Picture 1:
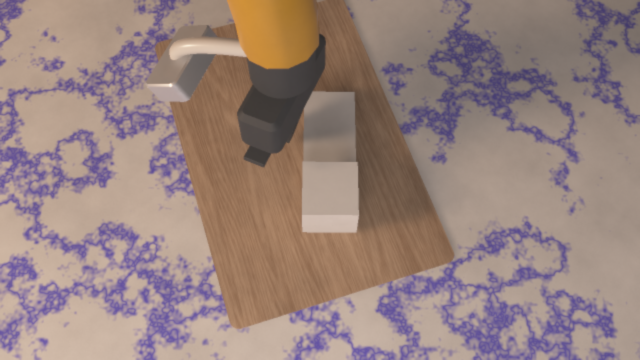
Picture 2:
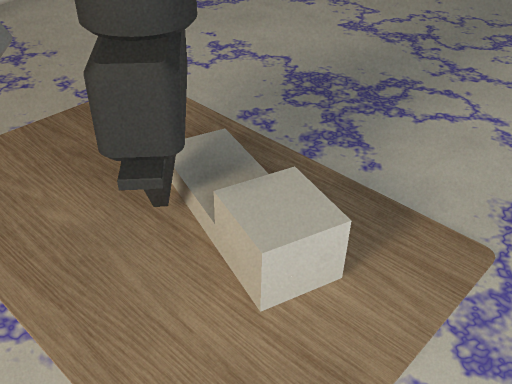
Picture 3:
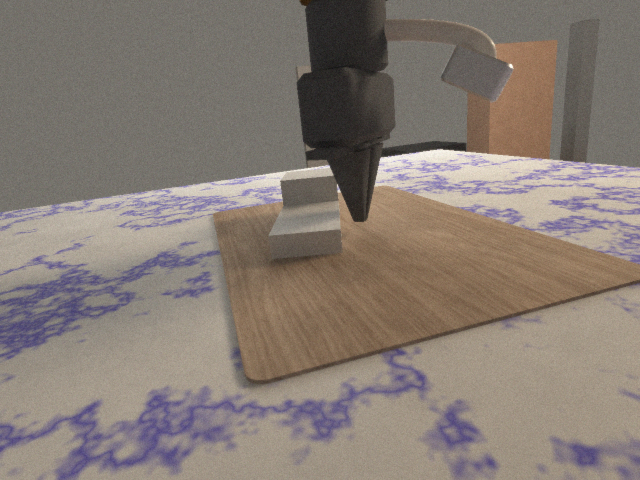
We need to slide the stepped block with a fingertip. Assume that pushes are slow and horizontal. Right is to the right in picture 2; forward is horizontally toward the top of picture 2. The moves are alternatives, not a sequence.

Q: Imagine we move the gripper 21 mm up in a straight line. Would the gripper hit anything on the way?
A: No.

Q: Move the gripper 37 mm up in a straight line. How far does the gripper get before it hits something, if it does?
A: All the way

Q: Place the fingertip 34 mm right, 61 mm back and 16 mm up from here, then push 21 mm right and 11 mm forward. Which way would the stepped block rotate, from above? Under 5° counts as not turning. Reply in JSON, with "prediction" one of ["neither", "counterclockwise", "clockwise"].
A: {"prediction": "counterclockwise"}

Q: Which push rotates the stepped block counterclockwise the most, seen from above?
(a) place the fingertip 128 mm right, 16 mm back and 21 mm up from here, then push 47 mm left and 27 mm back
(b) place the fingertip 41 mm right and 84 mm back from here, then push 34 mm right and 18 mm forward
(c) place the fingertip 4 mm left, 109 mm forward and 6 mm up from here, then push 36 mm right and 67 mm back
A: (b)

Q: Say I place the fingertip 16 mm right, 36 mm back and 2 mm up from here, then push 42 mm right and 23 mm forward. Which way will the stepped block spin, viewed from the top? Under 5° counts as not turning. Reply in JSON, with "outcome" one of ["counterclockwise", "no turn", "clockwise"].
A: {"outcome": "no turn"}

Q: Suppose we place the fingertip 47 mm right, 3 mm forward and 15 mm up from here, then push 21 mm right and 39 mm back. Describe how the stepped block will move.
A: It slides along with almost no turn.
